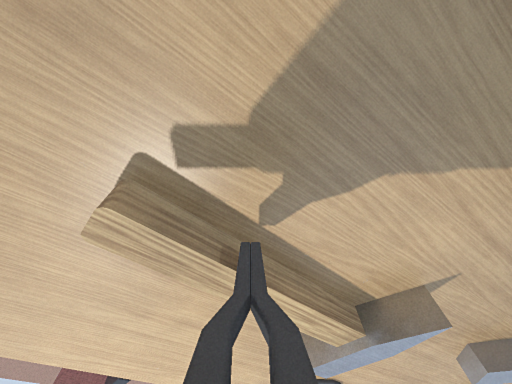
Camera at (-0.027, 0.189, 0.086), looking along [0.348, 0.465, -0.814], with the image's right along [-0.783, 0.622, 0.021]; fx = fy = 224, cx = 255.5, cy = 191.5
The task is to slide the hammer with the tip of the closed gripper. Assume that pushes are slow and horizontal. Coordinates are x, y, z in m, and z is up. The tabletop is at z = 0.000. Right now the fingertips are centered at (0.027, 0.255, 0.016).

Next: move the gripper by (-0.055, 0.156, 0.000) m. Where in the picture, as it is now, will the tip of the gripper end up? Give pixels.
(448, 329)

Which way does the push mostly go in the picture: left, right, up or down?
right

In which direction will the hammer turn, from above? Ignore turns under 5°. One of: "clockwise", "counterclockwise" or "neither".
clockwise
